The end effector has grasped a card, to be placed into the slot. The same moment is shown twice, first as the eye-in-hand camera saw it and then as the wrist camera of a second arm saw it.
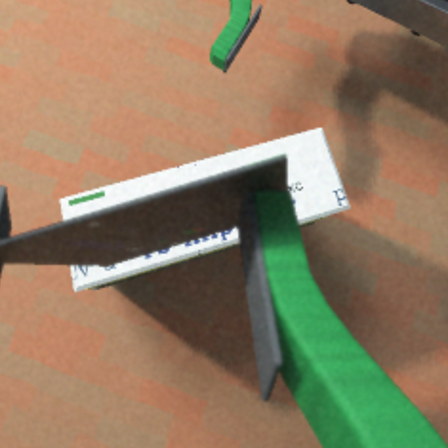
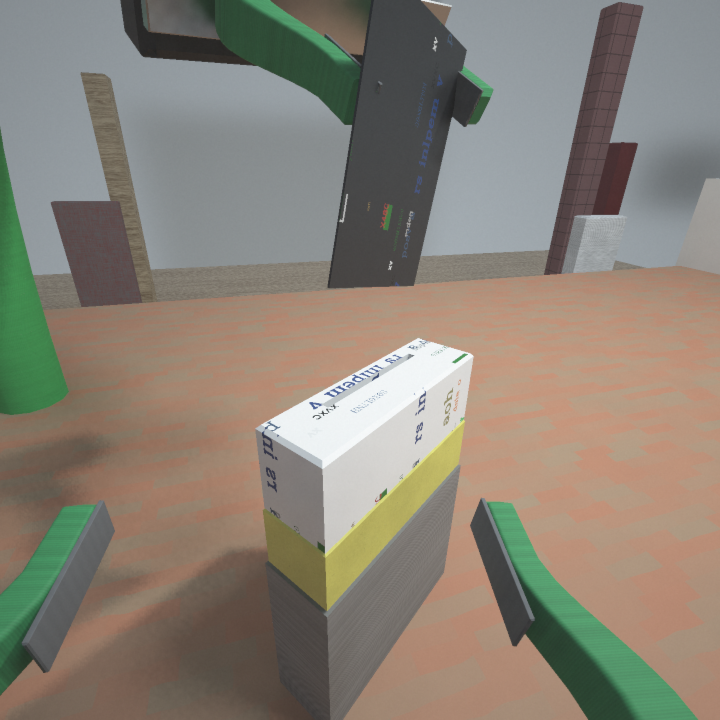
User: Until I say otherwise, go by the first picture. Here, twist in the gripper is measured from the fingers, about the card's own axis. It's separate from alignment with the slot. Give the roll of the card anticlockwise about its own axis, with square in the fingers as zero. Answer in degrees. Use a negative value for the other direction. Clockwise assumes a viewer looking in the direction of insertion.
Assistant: +14

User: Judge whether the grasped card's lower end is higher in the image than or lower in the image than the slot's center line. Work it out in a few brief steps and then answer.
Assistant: Tip at [198, 237], slot at [207, 221]
Gap along the axis ≈ 34.2 mm
Pushed straight in, it lands at [193, 241]
Its miss has a component of 20.6 px toward the bottom of the picture
Scale that way ≈ 3.16 px/mm
Offset = 20.6 / 3.16 = 6.5 mm
So: lower

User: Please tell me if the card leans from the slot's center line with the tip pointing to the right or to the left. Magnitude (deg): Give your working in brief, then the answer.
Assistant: Tip at [198, 237]
50 mm back along its center line: [163, 224]
If it were straight, that would be at [210, 227]
The difference has a component of 46.4 px to the left
At about 4.8 px/mm, that's 46.4 / 4.8 = 9.7 mm
Its back end leans asin(9.7 / 50) = 11° that way, so its tip points to the right
So: right, 11°

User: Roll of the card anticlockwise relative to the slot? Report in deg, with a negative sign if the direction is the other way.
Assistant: 0

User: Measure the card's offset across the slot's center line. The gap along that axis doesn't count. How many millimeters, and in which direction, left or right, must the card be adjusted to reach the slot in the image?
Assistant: 5.0 mm, right

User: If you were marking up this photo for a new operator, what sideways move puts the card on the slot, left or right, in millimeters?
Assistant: Right, 5.0 mm

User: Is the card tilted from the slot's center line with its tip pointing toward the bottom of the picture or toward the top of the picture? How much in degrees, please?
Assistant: down, 1°
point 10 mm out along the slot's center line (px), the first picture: [209, 219]
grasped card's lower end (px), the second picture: [376, 286]
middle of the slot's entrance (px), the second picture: [373, 377]
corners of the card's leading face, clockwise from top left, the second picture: [329, 287], [410, 285], [412, 286], [331, 288]
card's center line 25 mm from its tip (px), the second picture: [389, 217]
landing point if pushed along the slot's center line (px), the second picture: [373, 367]

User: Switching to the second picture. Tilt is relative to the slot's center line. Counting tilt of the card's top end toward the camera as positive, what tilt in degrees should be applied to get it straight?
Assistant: 7°

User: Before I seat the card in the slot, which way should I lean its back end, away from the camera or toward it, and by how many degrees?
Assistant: Toward the camera, by 7 degrees.
